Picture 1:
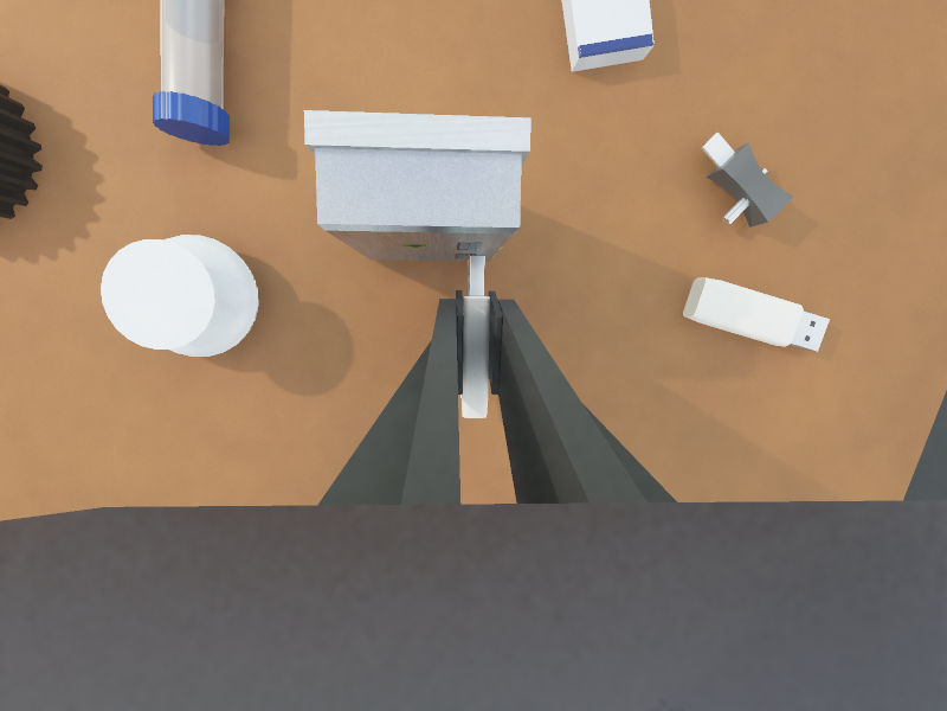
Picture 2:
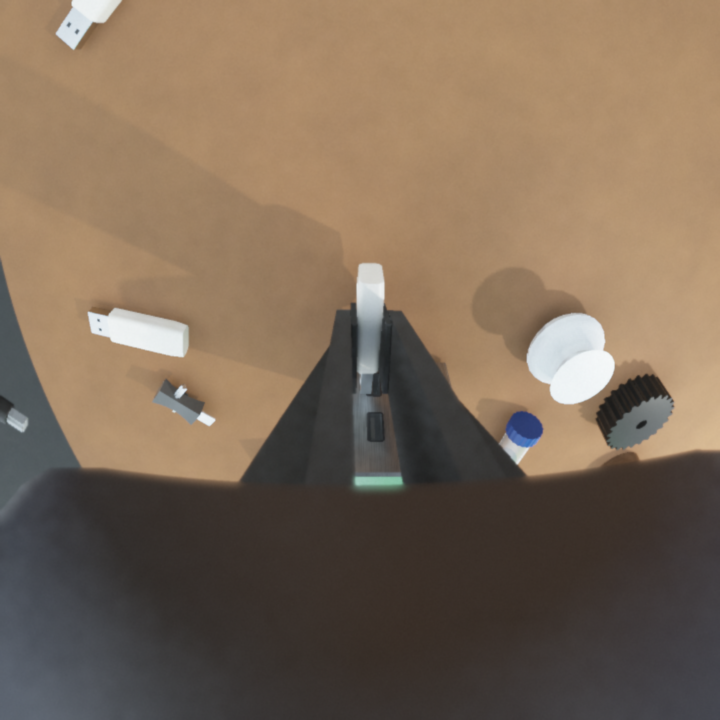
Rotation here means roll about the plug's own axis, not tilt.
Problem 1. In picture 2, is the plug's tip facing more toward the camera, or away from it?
away
